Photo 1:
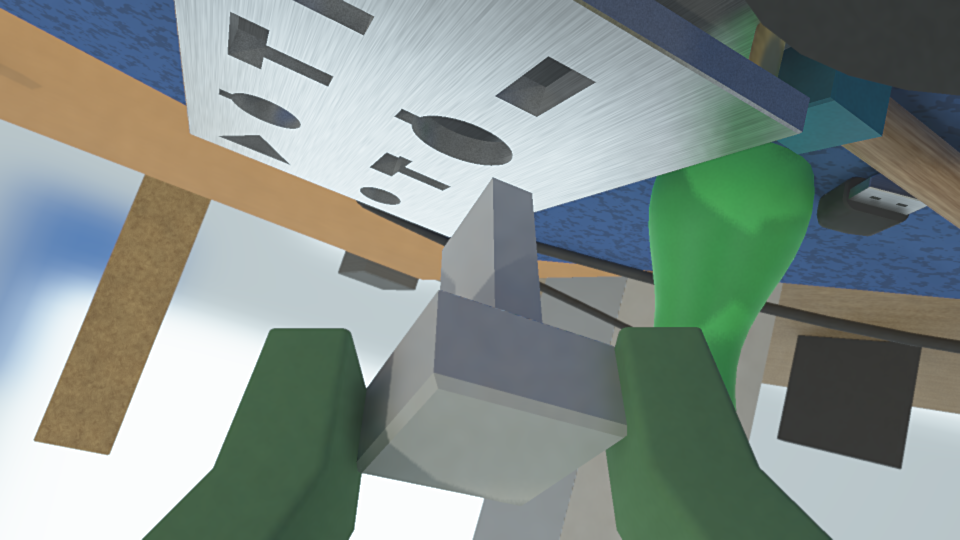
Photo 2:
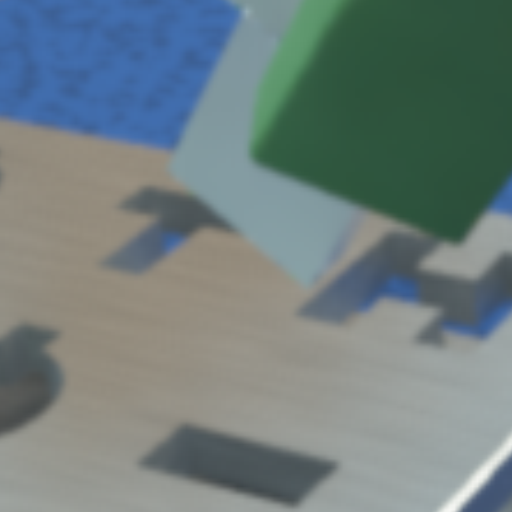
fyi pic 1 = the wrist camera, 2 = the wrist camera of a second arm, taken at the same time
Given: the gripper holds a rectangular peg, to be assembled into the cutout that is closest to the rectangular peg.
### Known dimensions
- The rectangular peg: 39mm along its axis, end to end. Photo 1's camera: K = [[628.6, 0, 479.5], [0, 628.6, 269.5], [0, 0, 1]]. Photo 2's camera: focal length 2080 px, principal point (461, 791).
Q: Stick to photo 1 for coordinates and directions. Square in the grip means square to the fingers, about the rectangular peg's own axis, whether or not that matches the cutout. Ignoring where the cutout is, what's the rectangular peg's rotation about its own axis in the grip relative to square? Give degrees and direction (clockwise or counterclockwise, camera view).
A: 28° clockwise
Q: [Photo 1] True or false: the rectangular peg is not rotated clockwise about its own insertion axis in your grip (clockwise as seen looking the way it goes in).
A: False
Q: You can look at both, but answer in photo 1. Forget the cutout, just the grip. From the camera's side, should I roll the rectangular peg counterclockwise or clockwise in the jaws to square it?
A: counterclockwise
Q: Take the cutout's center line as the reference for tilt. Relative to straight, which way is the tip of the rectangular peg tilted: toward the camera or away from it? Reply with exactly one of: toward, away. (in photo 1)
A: away
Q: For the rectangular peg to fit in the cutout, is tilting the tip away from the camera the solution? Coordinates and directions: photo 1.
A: No
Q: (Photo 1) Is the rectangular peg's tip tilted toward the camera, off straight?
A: No.
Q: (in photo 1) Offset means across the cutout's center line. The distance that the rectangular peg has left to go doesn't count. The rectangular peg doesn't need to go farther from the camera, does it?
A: Yes, it does.
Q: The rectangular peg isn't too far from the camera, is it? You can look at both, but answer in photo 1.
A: No, it isn't.
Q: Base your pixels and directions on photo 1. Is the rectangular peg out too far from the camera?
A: No
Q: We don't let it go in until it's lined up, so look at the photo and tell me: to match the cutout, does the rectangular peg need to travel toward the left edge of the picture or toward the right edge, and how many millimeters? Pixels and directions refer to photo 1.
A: Toward the right edge, 2.6 mm
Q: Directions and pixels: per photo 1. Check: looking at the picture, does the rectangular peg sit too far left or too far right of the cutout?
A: Too far left
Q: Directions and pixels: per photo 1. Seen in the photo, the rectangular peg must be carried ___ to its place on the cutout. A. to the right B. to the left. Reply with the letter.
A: A
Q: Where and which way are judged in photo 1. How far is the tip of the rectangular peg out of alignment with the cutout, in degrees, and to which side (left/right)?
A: 13 degrees, left
